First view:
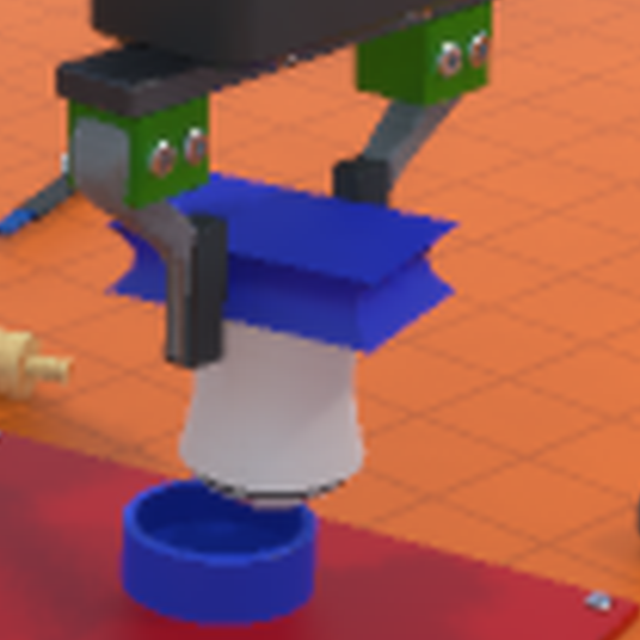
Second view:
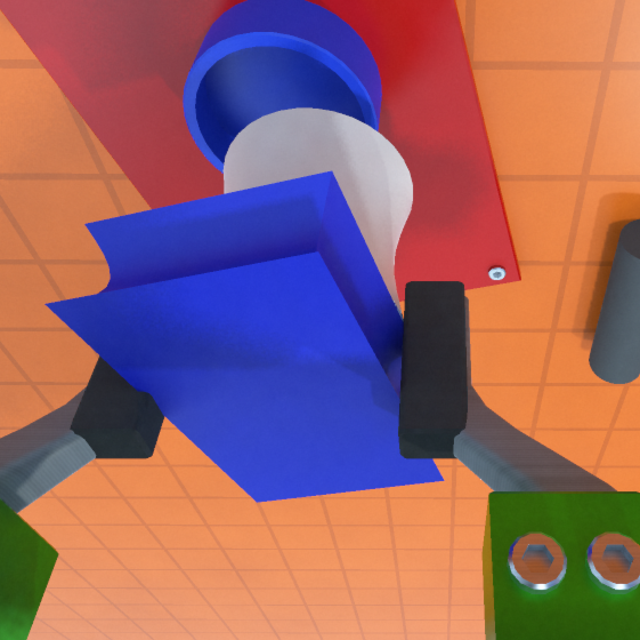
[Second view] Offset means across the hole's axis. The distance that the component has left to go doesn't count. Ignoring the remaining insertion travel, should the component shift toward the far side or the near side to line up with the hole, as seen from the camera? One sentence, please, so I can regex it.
It should shift toward the near side.
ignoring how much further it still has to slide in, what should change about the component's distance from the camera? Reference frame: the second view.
make it closer
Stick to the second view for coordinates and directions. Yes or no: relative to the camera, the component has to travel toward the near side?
Yes
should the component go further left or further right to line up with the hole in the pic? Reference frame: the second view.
further left
